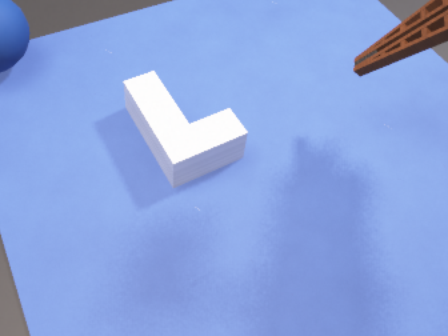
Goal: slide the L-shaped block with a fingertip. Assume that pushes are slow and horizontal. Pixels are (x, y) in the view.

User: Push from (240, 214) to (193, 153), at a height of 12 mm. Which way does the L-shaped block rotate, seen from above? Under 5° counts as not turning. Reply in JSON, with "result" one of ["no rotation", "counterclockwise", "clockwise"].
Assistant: {"result": "no rotation"}
